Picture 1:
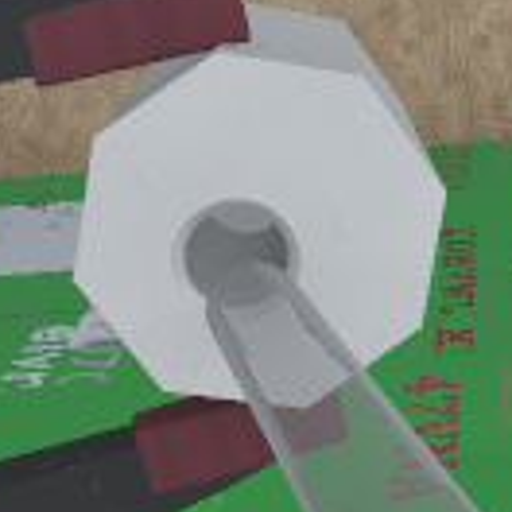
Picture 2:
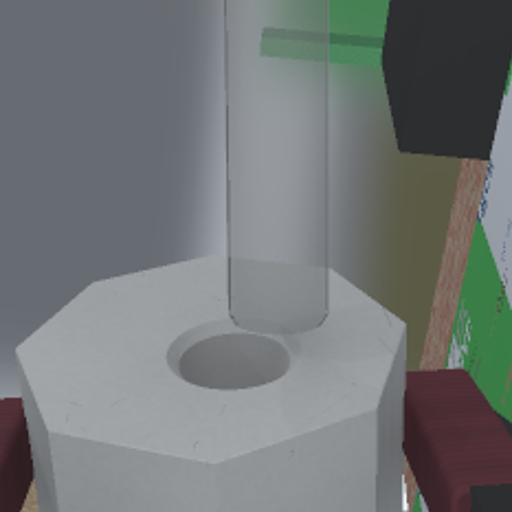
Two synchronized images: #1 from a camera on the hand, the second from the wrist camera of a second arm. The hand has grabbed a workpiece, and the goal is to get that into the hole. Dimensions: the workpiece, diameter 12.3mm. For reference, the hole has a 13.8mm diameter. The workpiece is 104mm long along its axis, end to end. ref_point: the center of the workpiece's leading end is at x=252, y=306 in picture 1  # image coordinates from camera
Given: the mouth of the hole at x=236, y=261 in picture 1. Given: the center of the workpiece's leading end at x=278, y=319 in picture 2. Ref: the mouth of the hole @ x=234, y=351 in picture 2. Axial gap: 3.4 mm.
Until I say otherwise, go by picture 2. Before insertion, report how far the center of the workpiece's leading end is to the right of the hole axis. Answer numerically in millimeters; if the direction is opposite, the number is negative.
5.6

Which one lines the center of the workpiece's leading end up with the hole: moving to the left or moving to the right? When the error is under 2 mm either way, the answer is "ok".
Left

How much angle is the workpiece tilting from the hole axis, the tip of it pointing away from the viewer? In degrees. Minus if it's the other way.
-11

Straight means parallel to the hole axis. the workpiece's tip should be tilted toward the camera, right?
no

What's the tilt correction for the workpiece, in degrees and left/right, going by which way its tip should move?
2° right

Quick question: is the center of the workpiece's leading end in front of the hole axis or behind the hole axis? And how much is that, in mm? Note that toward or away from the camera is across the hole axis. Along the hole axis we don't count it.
Behind, 1.1 mm
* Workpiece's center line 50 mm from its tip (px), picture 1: x=336, y=435
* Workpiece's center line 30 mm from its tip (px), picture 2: x=276, y=74
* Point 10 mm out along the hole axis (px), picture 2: x=230, y=277
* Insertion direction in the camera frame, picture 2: [0.04, 0.95, 0.31]
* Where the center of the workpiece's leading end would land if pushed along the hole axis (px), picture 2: x=279, y=344
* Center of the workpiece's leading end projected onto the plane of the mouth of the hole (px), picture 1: x=253, y=299
